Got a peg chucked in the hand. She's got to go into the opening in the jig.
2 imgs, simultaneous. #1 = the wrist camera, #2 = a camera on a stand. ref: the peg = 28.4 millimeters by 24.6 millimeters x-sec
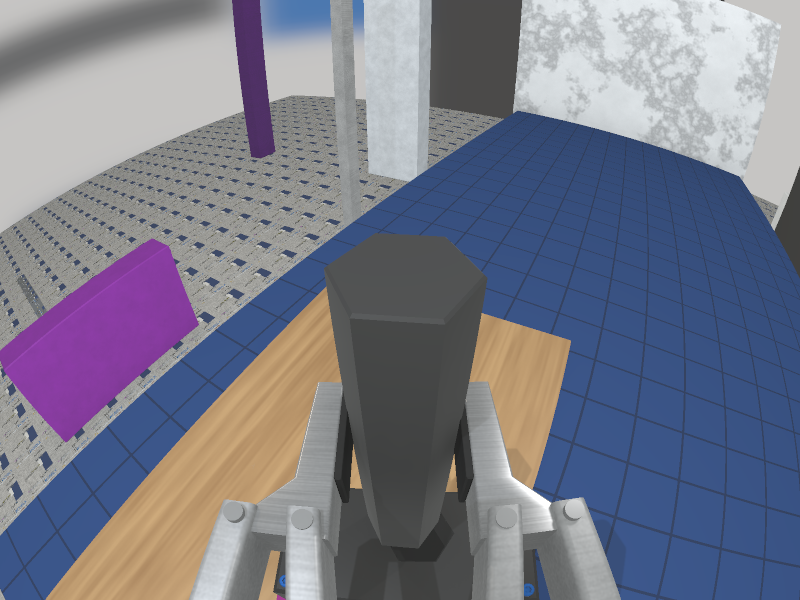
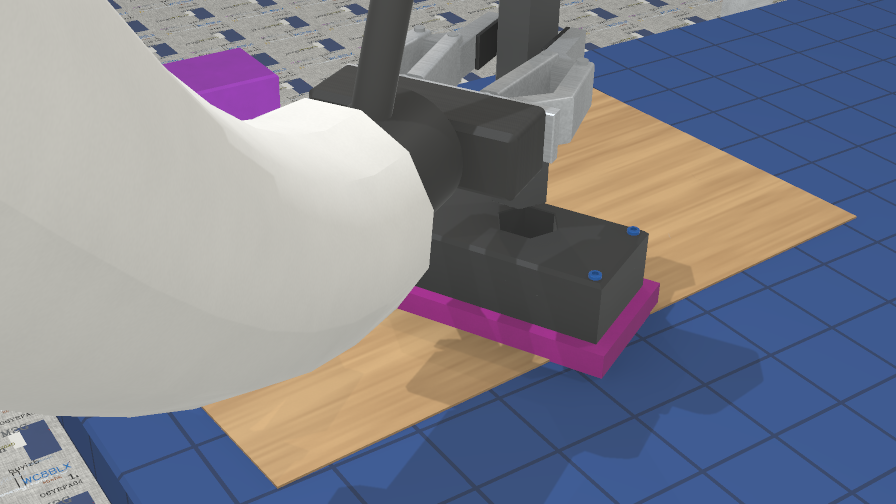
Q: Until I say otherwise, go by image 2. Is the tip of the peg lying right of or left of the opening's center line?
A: Left
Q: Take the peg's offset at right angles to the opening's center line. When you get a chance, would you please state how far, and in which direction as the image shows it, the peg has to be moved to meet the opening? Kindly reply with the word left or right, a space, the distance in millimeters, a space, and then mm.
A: right 4.9 mm
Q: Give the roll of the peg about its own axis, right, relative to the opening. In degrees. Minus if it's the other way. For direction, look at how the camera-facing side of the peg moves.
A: -3
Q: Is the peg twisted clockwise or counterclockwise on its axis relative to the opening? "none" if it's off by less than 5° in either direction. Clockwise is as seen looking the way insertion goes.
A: none
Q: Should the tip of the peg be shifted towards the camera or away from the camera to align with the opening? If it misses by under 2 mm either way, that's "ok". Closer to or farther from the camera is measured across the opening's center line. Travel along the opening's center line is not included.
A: Towards
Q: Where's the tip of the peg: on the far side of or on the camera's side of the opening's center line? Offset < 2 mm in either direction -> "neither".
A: Far side
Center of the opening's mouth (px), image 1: (418, 532)
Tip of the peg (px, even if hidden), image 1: (403, 519)
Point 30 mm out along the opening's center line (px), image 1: (421, 509)
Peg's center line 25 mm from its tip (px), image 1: (403, 497)
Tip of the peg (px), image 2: (518, 194)
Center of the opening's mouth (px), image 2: (527, 221)
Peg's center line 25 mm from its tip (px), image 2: (521, 144)
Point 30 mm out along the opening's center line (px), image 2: (531, 161)
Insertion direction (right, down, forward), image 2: [-0.02, 0.85, 0.52]
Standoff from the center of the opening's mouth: 10.6 mm
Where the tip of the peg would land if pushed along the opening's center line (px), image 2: (517, 215)
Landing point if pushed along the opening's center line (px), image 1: (403, 527)
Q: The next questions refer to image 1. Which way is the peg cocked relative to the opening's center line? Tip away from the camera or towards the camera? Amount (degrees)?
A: 0°
